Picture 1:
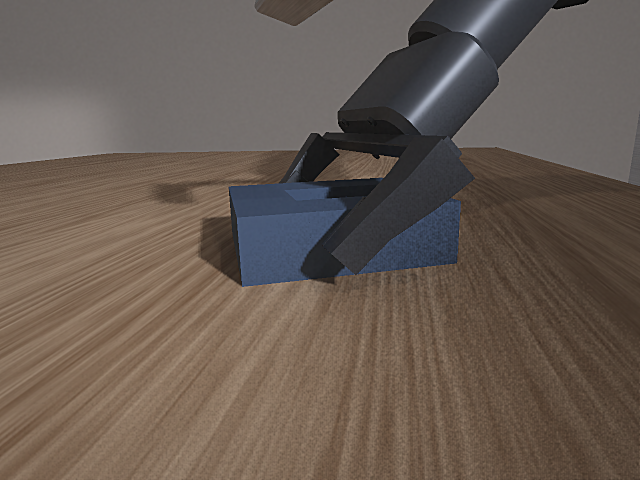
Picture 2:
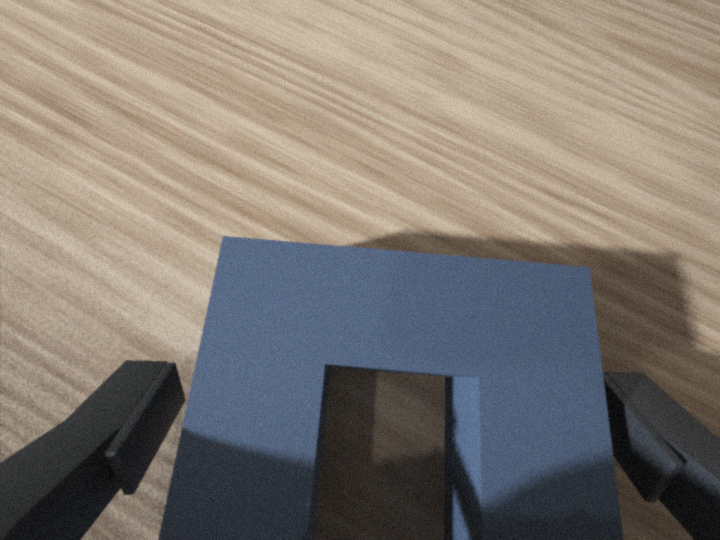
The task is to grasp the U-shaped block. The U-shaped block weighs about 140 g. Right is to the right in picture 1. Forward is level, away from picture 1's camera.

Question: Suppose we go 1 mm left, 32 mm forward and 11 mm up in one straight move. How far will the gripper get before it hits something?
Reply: About 9 mm
